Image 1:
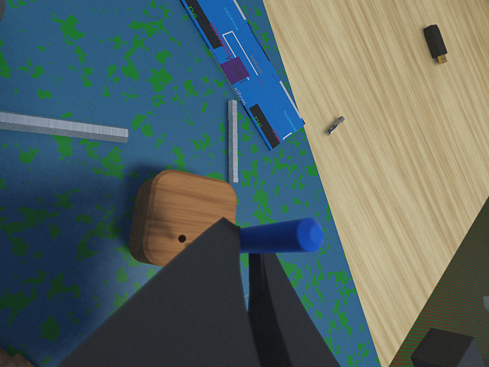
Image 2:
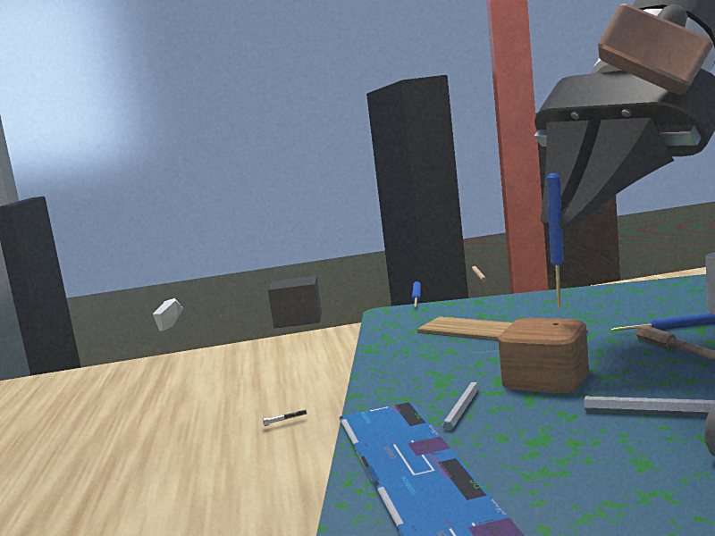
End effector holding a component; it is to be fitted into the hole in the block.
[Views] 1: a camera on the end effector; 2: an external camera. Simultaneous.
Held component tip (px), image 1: (184, 245)
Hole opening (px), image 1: (182, 238)
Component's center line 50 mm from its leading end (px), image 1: (247, 240)
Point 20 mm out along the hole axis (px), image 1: (201, 237)
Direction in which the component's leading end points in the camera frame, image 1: [-0.50, 0.20, 0.84]
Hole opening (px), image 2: (555, 324)
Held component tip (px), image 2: (559, 308)
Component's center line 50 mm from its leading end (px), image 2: (555, 222)
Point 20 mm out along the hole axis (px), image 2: (553, 289)
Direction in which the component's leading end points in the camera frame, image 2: [0.11, 0.97, 0.23]
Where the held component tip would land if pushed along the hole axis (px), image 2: (560, 322)
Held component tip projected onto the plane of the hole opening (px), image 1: (177, 245)
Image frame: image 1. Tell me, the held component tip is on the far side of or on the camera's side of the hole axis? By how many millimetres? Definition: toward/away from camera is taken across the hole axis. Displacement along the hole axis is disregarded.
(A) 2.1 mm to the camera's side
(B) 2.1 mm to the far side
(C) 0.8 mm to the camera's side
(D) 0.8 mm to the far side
A
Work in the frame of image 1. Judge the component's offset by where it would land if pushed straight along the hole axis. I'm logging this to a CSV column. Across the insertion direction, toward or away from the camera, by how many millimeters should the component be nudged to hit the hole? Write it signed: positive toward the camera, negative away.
-2.1
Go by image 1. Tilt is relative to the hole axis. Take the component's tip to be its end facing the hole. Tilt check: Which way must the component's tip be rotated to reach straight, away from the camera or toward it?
The tip must be rotated 2° toward the camera.
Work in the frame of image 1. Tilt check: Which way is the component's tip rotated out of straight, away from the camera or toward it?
The tip is rotated 2° away from the camera.
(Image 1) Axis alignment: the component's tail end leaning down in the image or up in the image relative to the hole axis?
Up
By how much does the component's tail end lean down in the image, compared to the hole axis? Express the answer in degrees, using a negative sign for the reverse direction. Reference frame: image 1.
-2
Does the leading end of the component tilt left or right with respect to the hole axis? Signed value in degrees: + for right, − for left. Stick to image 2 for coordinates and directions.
-1
